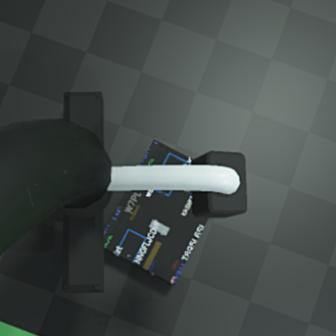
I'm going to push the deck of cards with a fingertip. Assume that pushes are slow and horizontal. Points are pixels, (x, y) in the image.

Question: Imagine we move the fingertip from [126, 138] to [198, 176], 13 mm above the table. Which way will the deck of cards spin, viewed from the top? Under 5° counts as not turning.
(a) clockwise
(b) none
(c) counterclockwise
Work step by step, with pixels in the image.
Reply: In the image, it goes mostly right.
The center of mass is at [163, 212].
The push's line passes above the center of mass.
Pushing right, above the center of mass, turns it clockwise.
Answer: a
